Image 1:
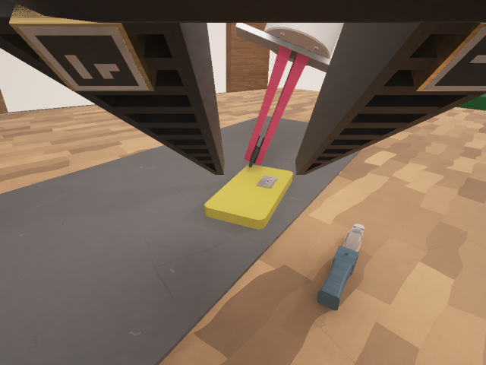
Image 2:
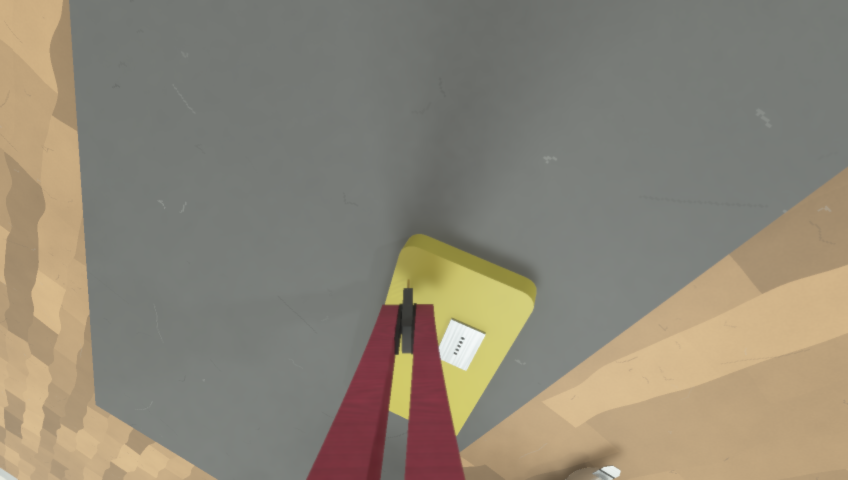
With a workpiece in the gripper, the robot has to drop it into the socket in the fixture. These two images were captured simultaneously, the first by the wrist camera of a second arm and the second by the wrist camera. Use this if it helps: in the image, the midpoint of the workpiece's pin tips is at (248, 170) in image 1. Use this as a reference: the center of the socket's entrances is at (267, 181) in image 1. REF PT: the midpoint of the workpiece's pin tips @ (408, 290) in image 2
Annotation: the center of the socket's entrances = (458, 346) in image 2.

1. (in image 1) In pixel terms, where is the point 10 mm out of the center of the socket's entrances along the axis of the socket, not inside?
(268, 171)
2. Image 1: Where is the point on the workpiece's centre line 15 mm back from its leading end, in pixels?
(253, 157)
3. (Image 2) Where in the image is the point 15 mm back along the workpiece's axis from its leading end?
(407, 317)
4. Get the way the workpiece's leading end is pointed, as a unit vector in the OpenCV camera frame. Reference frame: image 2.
[0.00, -0.56, 0.83]
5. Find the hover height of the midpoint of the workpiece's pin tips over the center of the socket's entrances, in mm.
0.3
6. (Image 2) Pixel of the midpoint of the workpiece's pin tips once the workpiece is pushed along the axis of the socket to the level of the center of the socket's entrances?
(408, 289)
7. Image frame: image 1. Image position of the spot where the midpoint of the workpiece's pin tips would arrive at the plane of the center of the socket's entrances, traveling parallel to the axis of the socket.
(248, 170)
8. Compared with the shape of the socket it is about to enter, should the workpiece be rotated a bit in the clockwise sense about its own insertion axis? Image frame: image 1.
Yes
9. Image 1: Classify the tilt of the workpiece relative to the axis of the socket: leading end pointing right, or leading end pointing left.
Left
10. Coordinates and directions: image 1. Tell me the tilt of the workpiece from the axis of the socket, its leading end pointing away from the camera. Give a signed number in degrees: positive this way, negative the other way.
+1
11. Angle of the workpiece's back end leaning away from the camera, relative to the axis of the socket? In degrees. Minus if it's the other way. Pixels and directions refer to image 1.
-1
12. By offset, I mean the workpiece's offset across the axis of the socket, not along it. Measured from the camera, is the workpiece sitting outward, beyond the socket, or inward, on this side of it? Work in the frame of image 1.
Outward
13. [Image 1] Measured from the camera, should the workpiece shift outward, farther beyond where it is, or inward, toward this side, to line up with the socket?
Inward
